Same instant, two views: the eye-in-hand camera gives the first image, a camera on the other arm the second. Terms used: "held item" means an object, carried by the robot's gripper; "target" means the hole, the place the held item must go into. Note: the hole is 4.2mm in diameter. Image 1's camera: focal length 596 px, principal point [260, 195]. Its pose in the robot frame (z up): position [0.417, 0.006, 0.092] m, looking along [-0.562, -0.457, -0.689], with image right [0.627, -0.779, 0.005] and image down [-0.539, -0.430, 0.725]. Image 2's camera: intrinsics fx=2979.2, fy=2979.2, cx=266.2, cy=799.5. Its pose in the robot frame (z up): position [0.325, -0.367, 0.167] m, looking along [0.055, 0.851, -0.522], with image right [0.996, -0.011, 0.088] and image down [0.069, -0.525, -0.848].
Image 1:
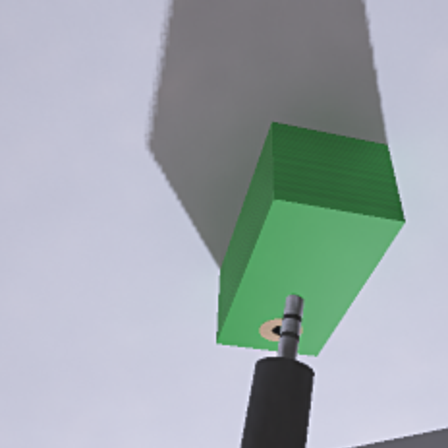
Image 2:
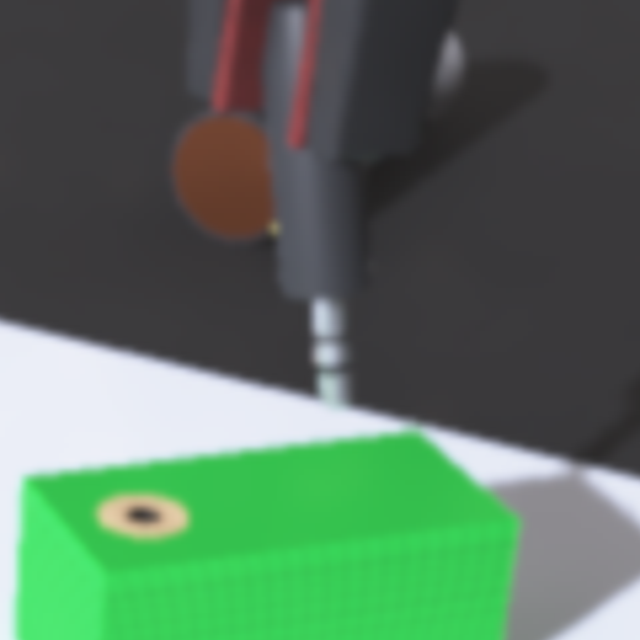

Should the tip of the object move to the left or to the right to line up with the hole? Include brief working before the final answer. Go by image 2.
Tip at [337, 404], hole at [143, 515]
Gap along the axis ≈ 8.5 mm
Pushed straight in, it lands at [330, 472]
Its miss has a component of 182.4 px to the right
Scale that way ≈ 8.91 px/mm
Offset = 182.4 / 8.91 = 20.5 mm
=> left

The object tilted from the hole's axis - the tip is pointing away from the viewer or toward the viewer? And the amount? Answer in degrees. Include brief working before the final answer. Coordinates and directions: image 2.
If it were straight, the object would be seen about 66° from end-on
It's seen about 70° from end-on
Its rear end leans 70 - 66 = 4° away from the viewer, so its tip points toward the viewer
=> 4 deg toward

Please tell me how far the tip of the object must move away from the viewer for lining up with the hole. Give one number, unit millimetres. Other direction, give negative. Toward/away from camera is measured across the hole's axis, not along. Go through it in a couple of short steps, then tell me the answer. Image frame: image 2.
Image 2: tip at [337, 404], hole at [143, 515]
Image 1: tip at [295, 297], hole at [280, 330]
Let g be the gap along the axis, d the offset away from image 2's camera, and s the offset to the right in image 2
s ≈ 20.5 mm
In image 2 it looks 14.2 mm out along the axis: 0.9 g + 0.44 d - 0.02 s = 14.2
In image 1 it looks -5.8 mm out along the axis: 0.86 g - 0.35 d - 0.37 s = -5.8
Solving: g = 8.5 mm, d = 15.8 mm
=> -15.8

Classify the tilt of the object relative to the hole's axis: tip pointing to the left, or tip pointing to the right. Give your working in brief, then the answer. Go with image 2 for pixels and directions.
Tip at [337, 404]
30 mm back along its center line: [315, 143]
If it were straight, that would be at [365, 149]
The difference has a component of 50.4 px to the left
At about 9.25 px/mm, that's 50.4 / 9.25 = 5.4 mm
Its rear end leans asin(5.4 / 30) = 10° that way, so its tip points to the right
=> right
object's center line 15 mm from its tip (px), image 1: [283, 375]
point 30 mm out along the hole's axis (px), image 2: [162, 258]
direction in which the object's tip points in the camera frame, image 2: [0.09, 0.88, 0.46]
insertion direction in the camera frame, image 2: [-0.09, 0.85, 0.52]
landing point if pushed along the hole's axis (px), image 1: [293, 260]
